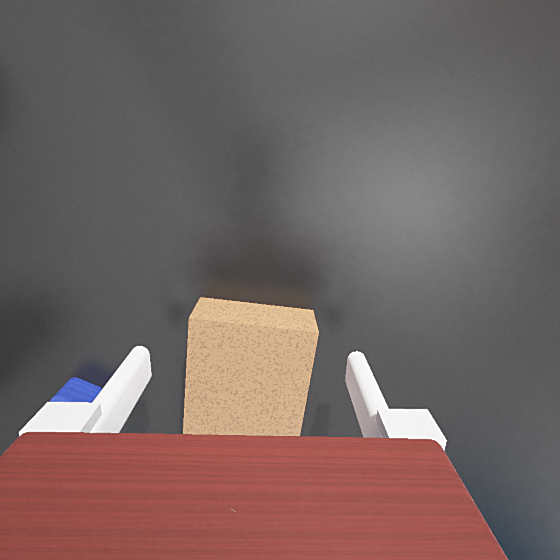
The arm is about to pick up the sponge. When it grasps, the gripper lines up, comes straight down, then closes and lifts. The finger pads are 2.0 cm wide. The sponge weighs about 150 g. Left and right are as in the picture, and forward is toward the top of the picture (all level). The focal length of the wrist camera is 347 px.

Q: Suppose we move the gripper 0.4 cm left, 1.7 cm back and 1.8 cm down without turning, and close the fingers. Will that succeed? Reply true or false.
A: true

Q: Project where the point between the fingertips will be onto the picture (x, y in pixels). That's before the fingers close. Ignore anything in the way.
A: (245, 373)

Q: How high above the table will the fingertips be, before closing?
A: 1.3 cm
